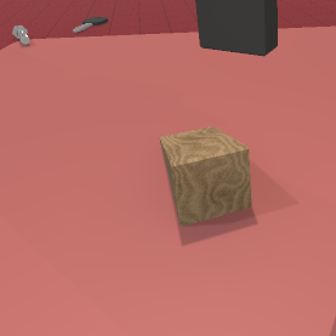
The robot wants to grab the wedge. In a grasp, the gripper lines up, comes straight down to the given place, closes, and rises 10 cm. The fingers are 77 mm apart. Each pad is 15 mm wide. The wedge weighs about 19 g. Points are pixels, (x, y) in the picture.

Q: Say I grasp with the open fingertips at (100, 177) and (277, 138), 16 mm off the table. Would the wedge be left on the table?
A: No.
